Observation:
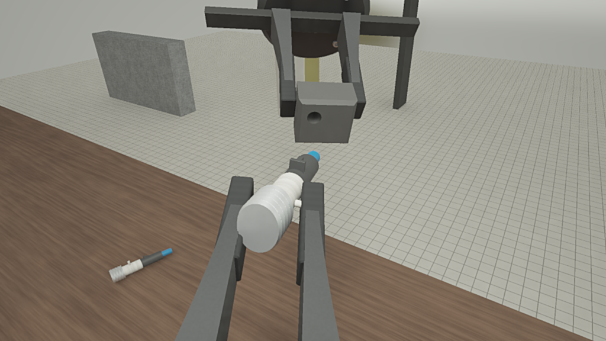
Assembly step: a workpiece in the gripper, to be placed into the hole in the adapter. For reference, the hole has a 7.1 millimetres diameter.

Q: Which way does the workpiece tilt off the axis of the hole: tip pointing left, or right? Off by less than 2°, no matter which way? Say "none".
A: Right
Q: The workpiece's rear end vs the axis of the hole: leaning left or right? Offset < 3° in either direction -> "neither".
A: Left
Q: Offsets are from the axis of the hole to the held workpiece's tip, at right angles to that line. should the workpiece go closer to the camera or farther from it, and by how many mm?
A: closer to the camera, 8 mm
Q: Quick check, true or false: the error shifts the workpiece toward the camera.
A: False
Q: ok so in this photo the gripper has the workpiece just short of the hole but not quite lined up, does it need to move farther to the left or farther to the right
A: farther to the right
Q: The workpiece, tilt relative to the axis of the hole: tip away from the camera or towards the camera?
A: Away
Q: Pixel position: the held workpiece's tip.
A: [313, 156]
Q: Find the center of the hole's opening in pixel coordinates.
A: [314, 117]
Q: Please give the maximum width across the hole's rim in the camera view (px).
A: 15
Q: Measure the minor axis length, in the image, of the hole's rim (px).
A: 12
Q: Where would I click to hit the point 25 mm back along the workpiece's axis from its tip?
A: [298, 176]
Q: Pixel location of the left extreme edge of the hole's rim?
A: [307, 118]
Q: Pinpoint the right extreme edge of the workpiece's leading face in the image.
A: [320, 156]
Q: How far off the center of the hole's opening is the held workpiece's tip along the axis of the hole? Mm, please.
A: 19 mm
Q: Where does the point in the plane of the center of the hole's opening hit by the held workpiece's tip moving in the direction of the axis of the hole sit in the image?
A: [310, 130]
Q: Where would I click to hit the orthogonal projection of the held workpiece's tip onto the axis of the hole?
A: [318, 143]
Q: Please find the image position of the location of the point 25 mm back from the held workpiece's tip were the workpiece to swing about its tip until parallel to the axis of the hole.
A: [319, 197]
